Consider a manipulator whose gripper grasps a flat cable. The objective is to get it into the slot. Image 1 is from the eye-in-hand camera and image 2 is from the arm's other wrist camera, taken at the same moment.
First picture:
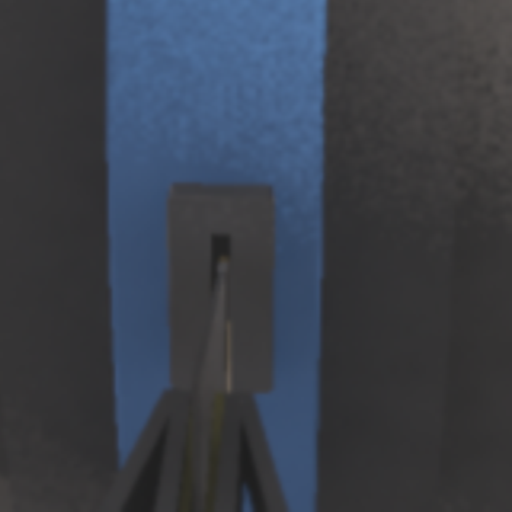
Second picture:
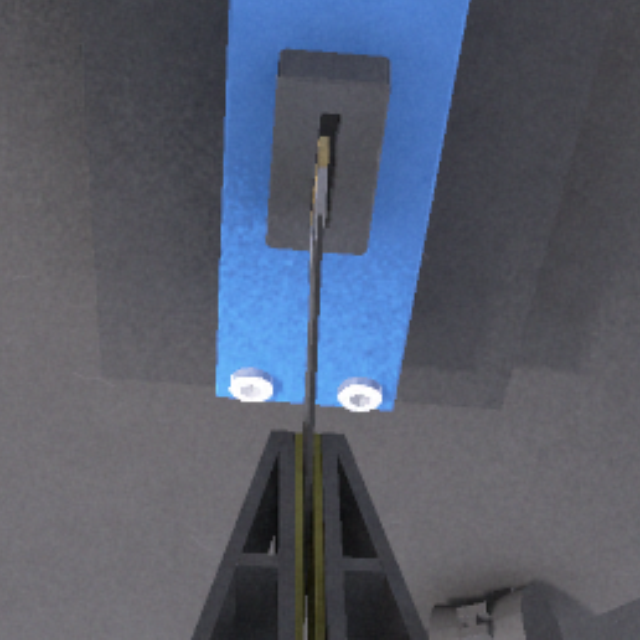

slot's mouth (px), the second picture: (324, 172)
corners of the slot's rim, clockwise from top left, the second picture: (320, 114), (340, 116), (327, 226), (309, 225)
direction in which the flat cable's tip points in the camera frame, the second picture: [0.06, -0.83, 0.55]
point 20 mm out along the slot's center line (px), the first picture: (215, 379)

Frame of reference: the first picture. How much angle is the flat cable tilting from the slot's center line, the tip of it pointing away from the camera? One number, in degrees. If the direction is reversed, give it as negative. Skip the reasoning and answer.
14
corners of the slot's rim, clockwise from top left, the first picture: (211, 235), (229, 235), (230, 362), (212, 362)
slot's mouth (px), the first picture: (220, 301)
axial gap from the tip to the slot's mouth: 2.5 mm
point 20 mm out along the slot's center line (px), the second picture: (317, 304)
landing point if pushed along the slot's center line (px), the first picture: (225, 315)
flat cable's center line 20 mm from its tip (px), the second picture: (312, 332)
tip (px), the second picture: (320, 175)
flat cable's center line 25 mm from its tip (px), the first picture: (215, 381)

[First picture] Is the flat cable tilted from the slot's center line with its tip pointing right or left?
right

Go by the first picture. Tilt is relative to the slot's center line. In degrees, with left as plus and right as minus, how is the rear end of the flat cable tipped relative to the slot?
+2°
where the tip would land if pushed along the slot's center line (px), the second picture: (320, 160)

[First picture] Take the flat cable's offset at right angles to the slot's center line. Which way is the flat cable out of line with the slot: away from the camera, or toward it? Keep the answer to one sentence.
It is out of line away from the camera.

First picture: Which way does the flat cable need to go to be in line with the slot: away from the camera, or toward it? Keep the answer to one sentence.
It needs to go toward the camera.
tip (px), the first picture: (225, 323)

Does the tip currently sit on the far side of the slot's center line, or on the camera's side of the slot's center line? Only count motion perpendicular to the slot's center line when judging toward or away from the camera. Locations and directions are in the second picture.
camera's side

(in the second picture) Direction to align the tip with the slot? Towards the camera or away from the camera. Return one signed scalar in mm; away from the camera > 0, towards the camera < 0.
2.2

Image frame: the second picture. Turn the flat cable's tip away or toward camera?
away

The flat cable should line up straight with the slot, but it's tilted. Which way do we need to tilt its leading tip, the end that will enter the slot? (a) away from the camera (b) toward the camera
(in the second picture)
a
